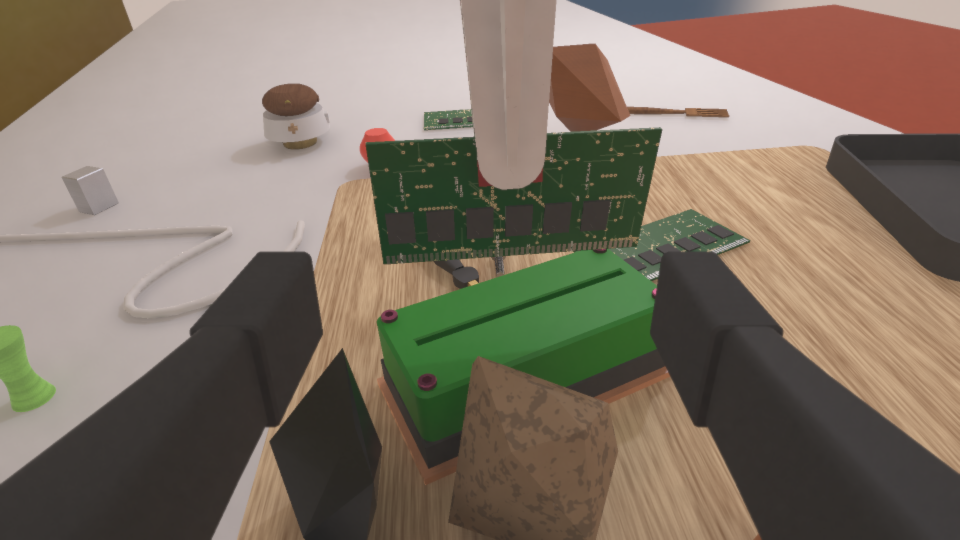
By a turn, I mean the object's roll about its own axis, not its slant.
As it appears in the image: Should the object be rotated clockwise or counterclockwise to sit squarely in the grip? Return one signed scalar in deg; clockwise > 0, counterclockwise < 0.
1
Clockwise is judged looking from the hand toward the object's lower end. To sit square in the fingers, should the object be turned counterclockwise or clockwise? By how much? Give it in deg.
Clockwise, 1 deg
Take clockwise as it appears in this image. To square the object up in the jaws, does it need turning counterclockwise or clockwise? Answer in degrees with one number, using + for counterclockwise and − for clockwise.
-1
